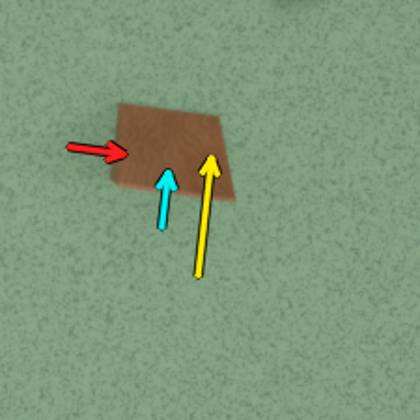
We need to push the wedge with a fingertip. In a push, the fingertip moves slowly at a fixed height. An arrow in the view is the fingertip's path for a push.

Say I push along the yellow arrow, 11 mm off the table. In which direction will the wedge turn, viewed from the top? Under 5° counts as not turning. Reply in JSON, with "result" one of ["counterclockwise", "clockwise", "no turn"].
{"result": "counterclockwise"}
